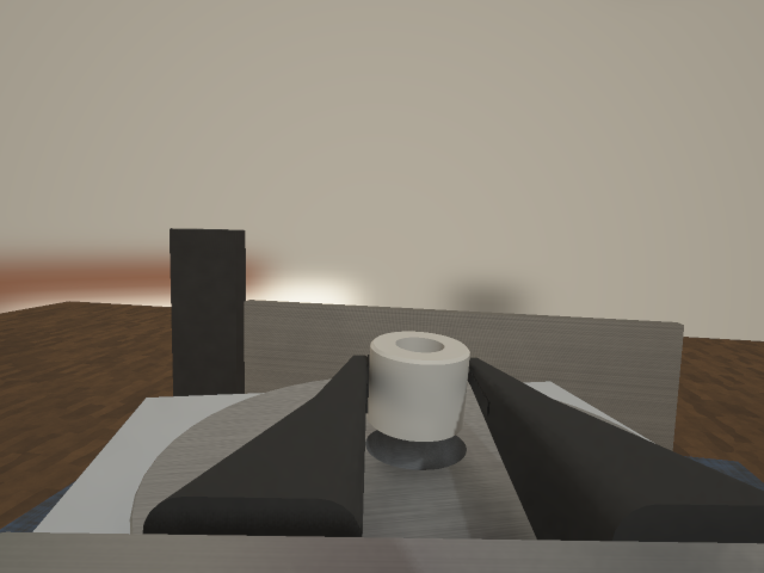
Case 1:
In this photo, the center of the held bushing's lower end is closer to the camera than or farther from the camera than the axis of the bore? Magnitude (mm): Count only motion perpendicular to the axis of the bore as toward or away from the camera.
Farther, 3.7 mm
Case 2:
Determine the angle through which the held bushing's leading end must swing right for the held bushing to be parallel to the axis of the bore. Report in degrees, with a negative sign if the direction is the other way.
2.1
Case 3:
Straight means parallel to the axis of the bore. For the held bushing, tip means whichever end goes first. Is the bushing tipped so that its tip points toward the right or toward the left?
Its tip points toward the left.
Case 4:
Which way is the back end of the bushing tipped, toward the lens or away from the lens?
Toward the lens
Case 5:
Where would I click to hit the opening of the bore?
(415, 444)
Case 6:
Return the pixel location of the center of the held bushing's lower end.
(414, 417)
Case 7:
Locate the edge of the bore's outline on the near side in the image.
(414, 469)
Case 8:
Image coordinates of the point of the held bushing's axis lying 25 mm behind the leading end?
(419, 348)
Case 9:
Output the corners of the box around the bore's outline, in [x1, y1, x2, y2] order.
[365, 423, 466, 470]
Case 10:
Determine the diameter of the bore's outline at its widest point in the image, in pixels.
101 px
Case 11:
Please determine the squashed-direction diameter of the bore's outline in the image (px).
46 px
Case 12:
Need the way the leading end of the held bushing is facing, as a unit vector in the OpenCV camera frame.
[-0.05, 0.98, 0.17]
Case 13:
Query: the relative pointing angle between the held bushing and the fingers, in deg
89.0 degrees
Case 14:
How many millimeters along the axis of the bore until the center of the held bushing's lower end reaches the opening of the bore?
8.2 mm
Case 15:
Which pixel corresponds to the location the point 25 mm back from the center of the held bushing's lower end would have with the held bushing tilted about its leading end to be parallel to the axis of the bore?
(416, 347)
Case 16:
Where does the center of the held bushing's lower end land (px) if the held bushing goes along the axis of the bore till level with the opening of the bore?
(414, 439)
